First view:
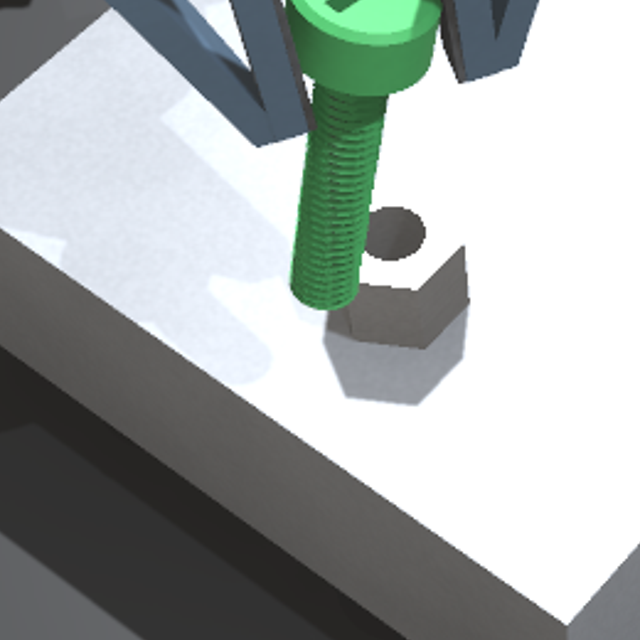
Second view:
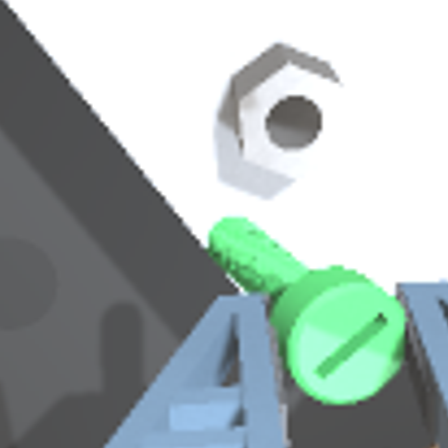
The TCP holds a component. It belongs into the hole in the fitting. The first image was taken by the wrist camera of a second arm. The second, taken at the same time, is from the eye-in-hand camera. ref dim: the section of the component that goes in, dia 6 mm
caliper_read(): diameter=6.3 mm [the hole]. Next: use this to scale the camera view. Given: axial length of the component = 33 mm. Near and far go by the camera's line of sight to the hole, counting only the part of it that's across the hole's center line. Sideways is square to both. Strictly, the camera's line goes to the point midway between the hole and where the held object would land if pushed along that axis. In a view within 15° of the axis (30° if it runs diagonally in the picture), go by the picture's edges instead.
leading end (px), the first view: (323, 286)
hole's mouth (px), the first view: (391, 233)
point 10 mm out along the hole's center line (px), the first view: (382, 164)
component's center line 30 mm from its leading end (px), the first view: (361, 18)
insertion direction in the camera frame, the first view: [-0.03, 0.47, 0.88]
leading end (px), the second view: (231, 240)
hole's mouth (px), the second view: (294, 123)
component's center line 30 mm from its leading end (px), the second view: (337, 334)
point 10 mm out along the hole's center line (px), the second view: (307, 151)
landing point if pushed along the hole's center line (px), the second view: (224, 213)
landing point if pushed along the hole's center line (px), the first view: (333, 341)

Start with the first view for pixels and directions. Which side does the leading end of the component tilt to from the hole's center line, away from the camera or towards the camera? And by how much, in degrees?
towards, 5°

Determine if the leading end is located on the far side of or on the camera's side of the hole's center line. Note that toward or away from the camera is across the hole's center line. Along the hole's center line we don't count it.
camera's side

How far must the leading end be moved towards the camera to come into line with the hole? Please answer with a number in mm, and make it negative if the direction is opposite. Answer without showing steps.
-10.9

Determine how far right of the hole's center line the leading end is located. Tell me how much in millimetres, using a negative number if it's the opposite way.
-6.8

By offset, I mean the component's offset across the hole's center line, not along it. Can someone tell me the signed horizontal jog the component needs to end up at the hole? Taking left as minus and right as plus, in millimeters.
+6.8 mm

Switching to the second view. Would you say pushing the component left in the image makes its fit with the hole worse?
Yes

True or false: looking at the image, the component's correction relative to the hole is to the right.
True
